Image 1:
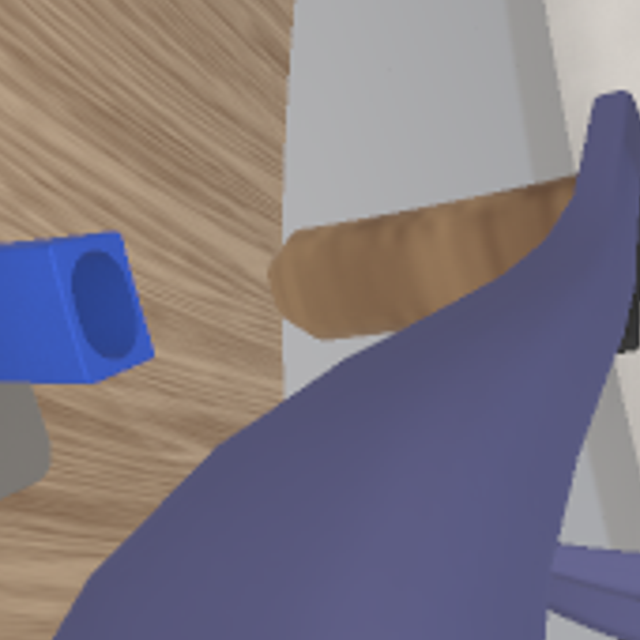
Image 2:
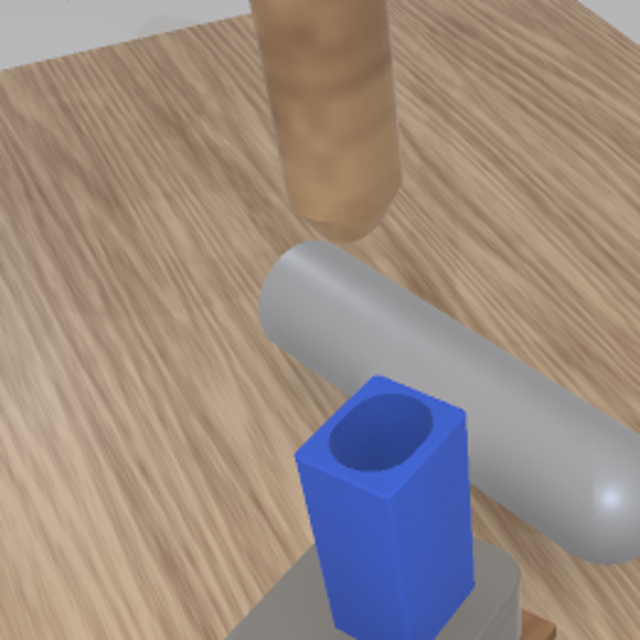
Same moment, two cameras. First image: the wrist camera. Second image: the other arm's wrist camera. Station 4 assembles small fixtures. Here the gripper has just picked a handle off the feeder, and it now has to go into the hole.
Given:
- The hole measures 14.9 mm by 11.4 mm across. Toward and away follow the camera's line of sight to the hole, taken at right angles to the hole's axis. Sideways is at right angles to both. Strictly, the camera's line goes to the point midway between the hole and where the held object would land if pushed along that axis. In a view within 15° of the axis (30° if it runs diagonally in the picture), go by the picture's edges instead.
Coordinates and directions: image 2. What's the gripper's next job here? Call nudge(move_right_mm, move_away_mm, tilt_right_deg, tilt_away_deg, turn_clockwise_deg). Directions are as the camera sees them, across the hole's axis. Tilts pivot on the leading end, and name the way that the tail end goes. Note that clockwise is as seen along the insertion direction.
nudge(0.2, -0.2, 0, 0, 0)
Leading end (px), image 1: [284, 288]
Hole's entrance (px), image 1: [105, 305]
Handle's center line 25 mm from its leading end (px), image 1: [481, 257]
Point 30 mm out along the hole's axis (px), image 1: [286, 288]
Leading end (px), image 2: [350, 221]
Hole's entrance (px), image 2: [381, 431]
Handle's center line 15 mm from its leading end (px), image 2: [330, 78]
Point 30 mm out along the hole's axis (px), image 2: [352, 222]
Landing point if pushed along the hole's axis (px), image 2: [379, 430]
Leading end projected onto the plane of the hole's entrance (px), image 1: [103, 305]
